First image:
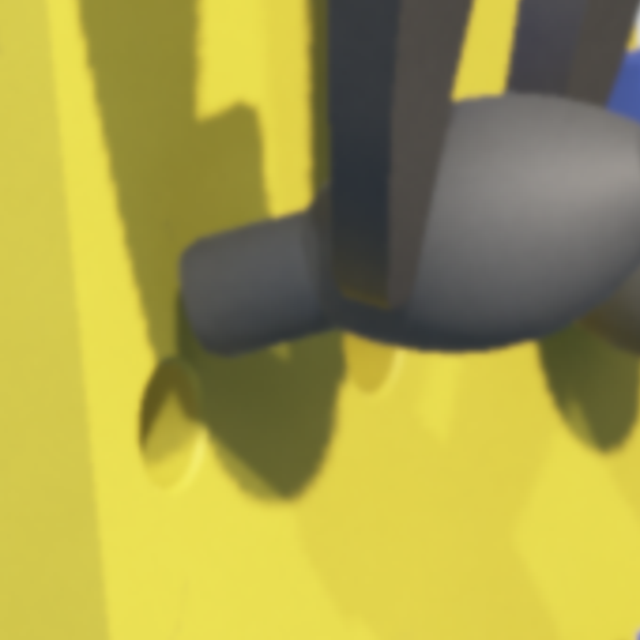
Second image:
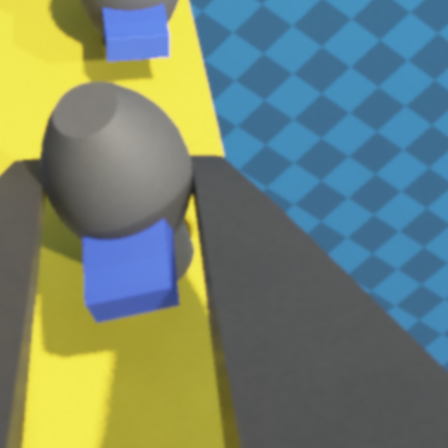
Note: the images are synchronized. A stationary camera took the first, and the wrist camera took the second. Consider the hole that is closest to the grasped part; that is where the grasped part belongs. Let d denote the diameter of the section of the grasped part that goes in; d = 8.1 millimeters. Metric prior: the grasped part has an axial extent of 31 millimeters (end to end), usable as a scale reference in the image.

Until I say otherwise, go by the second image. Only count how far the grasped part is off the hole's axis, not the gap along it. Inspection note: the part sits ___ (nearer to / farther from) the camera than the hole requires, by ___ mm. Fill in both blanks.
Nearer to, 8.2 mm
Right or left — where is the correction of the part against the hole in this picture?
Left
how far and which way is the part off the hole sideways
0.7 mm right
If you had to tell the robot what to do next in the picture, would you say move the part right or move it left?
I'd say move it left.
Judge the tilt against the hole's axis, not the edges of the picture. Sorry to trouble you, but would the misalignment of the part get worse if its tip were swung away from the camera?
Yes
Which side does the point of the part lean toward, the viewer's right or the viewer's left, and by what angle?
The viewer's right, 15°
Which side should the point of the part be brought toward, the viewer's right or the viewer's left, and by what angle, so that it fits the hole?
The viewer's left, 15°
